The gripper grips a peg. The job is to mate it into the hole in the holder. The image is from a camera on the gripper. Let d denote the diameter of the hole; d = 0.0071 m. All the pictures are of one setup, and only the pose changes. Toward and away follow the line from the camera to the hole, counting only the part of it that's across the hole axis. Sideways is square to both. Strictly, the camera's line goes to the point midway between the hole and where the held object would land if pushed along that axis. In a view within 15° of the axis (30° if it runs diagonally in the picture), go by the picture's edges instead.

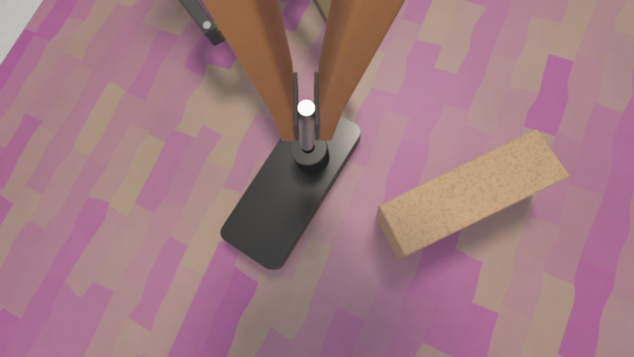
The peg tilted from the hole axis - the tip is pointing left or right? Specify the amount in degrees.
Left, 7°
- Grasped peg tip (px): (306, 144)
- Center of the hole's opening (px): (308, 147)
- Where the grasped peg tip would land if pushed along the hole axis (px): (312, 158)
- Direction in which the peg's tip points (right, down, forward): [-0.02, 0.26, 0.97]

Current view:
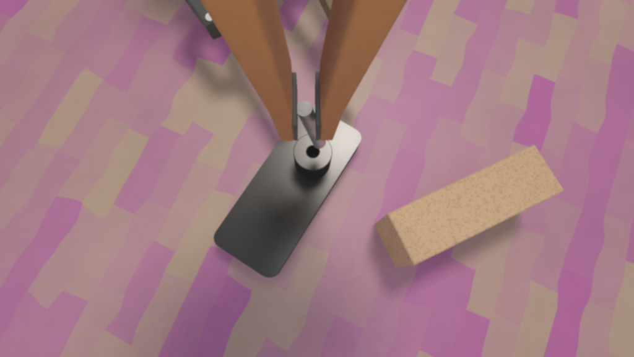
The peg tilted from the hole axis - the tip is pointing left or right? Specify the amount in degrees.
Right, 10°
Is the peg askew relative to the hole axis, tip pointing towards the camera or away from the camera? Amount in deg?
Away, 2°
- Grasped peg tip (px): (319, 142)
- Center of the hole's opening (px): (312, 151)
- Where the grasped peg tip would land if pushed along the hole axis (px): (318, 154)
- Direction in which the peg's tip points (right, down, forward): [0.15, 0.23, 0.96]

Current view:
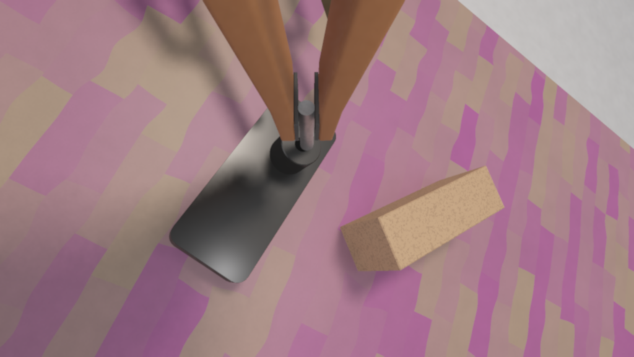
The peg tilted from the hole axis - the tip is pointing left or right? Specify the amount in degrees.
Right, 24°
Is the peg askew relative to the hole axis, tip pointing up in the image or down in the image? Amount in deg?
0°
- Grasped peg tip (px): (306, 144)
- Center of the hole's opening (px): (301, 144)
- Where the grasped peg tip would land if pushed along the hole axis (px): (305, 145)
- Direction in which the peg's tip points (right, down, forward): [-0.02, 0.26, 0.97]
